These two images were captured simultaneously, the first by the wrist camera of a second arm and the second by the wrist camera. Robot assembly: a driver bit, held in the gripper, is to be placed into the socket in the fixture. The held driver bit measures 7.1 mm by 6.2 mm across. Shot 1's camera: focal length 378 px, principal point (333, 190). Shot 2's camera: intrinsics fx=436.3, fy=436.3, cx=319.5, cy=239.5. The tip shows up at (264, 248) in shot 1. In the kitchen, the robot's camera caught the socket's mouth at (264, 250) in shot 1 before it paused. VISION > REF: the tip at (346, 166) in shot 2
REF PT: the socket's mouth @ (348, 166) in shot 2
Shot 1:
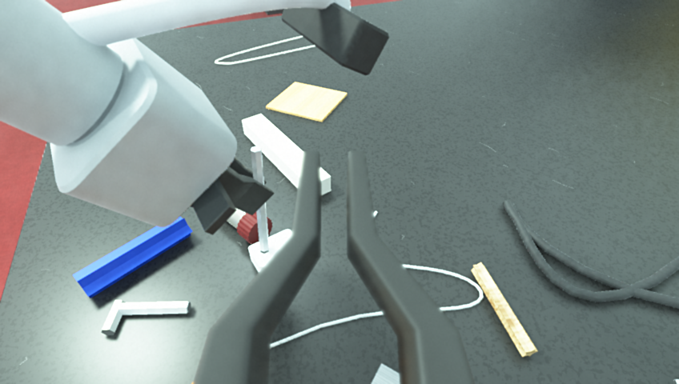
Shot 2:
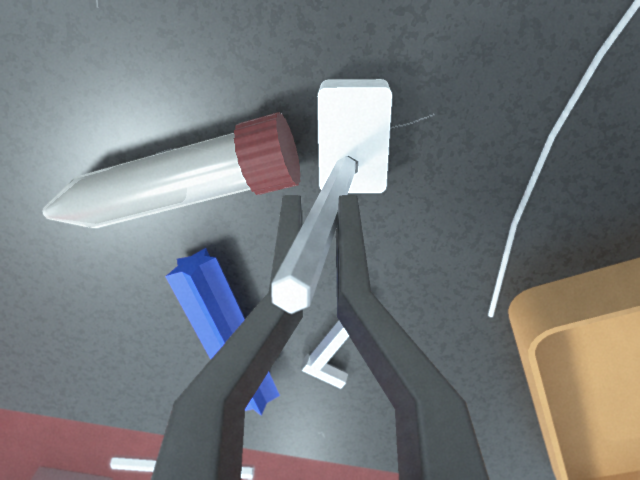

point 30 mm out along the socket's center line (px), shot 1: (259, 222)
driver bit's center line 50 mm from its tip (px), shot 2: (322, 220)
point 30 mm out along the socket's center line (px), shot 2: (347, 206)
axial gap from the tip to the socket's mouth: 0.6 mm
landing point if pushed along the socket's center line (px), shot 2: (346, 165)
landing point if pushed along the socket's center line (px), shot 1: (264, 249)

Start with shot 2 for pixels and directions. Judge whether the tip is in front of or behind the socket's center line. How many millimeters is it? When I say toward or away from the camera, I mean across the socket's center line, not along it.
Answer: in front, 0.4 mm

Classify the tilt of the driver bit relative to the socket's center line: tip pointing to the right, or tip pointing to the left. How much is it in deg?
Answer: right, 6°

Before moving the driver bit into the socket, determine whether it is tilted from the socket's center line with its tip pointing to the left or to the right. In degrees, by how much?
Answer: right, 6°

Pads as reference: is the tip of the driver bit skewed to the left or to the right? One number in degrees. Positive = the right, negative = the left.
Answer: 9

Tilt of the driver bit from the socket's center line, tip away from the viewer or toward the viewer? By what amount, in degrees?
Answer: away, 6°

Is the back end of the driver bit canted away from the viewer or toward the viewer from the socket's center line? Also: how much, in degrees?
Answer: toward, 6°
